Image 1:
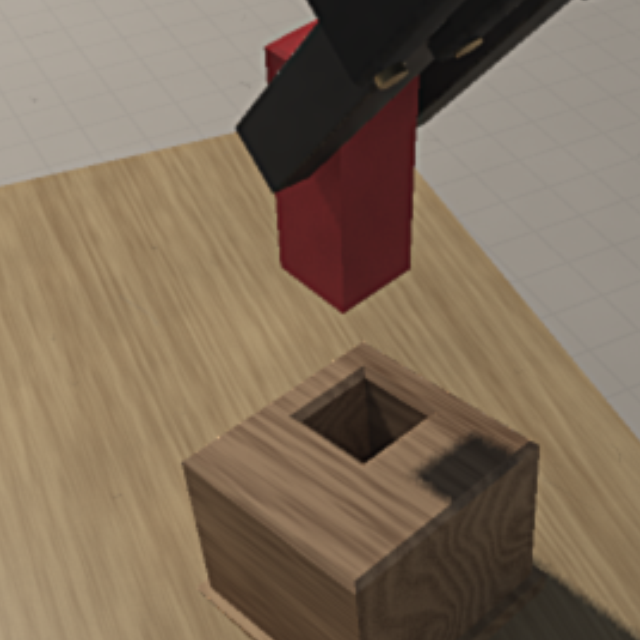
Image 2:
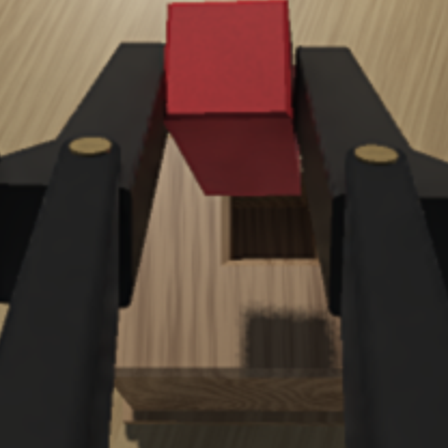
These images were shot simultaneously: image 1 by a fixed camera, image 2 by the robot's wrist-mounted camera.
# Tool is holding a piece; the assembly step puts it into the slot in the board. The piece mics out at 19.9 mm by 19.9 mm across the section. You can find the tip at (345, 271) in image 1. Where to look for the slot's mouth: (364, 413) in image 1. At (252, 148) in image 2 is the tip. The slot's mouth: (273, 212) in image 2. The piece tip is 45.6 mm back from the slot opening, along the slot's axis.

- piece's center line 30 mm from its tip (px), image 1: (343, 157)
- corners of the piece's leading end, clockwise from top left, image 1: (286, 270), (347, 231), (404, 272), (343, 313)
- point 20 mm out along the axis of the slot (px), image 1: (359, 350)
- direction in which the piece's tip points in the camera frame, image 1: [0.00, 0.62, 0.78]
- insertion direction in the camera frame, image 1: [0.06, 0.72, 0.69]
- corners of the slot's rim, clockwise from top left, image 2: (228, 170), (314, 169), (320, 257), (229, 257)
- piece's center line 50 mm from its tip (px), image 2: (229, 67)
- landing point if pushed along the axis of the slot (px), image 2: (256, 220)
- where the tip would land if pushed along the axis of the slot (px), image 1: (357, 426)

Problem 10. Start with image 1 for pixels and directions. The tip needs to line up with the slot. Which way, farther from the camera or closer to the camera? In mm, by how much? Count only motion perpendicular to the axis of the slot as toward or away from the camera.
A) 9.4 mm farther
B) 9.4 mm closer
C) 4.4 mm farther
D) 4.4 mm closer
C

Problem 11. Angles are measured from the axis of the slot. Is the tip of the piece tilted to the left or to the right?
The tip is tilted to the left.

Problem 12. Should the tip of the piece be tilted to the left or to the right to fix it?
The tip should be tilted to the right.

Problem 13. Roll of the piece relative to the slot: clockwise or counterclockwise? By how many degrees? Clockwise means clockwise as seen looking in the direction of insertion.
clockwise, 1.3°

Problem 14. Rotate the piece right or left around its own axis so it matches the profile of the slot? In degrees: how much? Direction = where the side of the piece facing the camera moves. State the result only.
right, 1.3°

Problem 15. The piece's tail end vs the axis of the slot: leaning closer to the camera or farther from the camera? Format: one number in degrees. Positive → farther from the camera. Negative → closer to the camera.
-8.1

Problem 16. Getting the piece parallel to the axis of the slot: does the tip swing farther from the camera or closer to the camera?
closer
